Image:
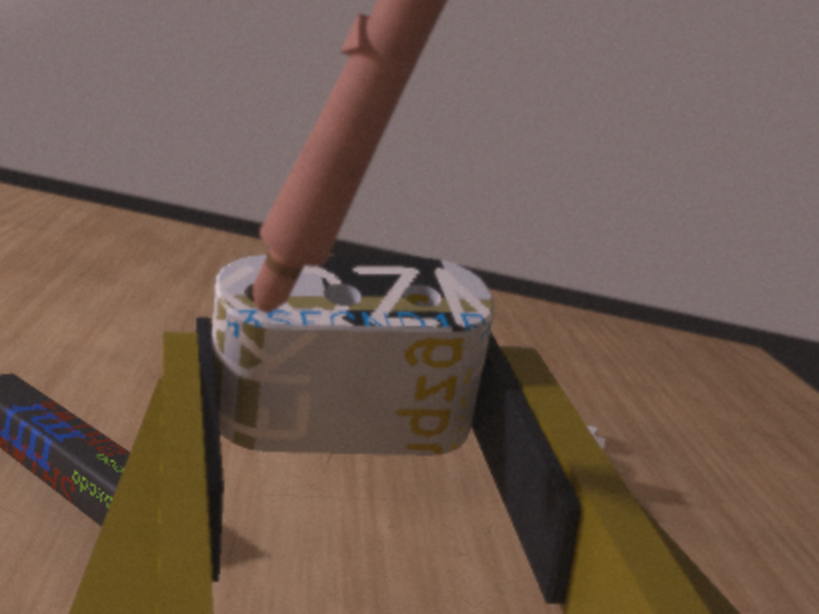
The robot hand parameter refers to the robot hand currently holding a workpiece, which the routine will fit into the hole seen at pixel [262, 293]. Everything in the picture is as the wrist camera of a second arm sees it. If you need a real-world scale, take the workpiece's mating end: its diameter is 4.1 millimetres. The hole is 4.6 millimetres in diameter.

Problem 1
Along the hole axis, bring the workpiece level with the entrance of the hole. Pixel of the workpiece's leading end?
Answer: [256, 380]

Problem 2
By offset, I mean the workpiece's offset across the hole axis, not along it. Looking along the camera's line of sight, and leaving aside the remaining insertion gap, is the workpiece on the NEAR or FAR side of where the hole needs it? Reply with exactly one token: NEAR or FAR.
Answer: NEAR

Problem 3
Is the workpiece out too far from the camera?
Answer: No

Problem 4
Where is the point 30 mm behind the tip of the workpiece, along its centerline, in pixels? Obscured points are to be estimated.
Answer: [377, 72]

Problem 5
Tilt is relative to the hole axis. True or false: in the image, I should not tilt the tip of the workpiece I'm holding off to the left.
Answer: True

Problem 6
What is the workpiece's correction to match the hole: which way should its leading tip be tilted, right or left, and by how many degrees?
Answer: Right, 18 degrees

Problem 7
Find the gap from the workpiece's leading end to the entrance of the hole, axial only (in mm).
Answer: 11 mm

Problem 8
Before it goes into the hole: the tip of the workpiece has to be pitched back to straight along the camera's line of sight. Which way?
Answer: Away from the lens

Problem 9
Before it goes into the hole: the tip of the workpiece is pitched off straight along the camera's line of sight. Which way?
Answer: Toward the lens

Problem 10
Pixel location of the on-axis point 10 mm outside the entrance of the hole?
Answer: [268, 228]

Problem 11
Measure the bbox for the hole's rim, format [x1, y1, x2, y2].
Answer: [244, 282, 281, 304]

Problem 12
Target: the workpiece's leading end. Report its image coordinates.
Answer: [263, 307]

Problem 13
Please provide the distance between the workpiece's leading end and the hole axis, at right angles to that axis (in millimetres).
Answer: 16 mm
